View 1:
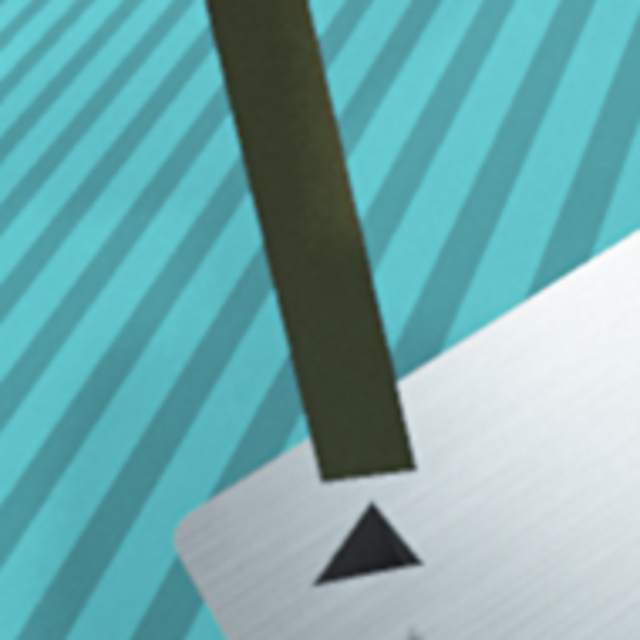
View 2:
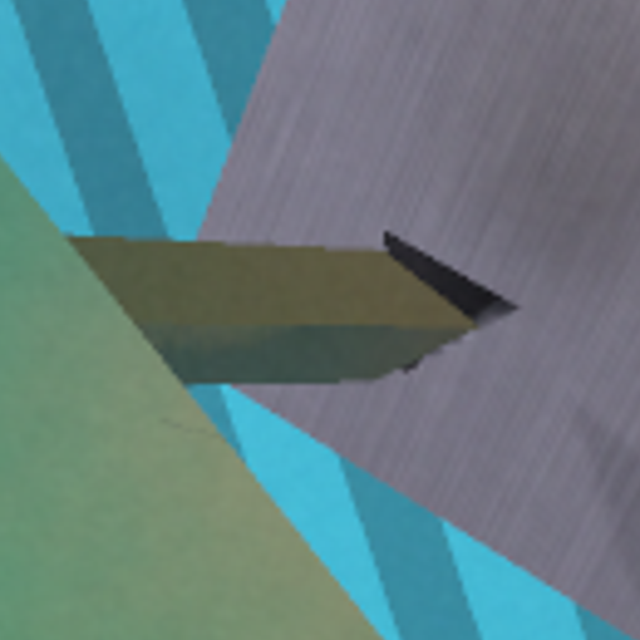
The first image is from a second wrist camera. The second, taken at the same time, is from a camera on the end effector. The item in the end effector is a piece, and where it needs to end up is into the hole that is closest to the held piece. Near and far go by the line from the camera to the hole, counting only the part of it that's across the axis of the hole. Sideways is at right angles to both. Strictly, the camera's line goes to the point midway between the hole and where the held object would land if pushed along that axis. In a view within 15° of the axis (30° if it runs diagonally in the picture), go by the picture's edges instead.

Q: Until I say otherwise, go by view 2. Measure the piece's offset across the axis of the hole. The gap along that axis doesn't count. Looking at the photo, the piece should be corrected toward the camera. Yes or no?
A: No

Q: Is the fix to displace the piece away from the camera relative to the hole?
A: Yes

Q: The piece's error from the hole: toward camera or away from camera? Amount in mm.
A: Toward camera, 4 mm.

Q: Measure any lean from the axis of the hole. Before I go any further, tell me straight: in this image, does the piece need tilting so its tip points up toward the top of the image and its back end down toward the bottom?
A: Yes

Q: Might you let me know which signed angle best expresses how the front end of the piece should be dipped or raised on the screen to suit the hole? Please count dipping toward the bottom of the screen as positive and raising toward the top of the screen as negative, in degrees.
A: -20°

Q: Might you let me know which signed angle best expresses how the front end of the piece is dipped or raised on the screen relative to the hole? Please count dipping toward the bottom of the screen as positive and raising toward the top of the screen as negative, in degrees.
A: +20°
